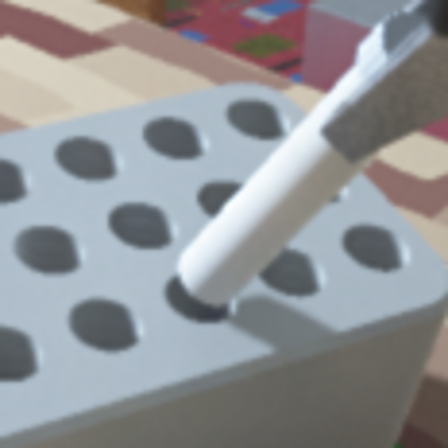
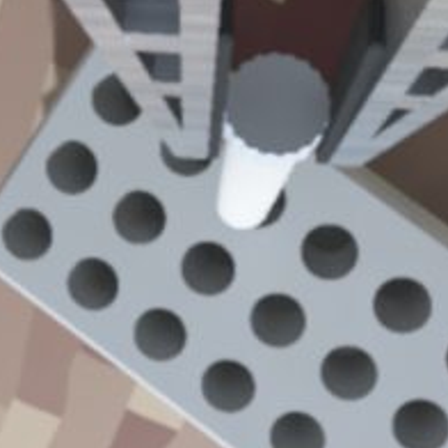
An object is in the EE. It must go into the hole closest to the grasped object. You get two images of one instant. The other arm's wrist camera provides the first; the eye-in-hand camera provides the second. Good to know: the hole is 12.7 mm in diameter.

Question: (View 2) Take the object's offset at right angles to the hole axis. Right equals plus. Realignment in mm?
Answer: 3.1 mm
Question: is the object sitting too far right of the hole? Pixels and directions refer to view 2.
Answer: no
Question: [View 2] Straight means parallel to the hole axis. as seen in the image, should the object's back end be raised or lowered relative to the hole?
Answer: it should be lowered.
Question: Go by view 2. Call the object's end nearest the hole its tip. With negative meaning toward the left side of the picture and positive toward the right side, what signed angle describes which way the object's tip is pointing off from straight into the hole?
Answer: -9°
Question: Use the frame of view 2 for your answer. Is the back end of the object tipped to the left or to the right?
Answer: right
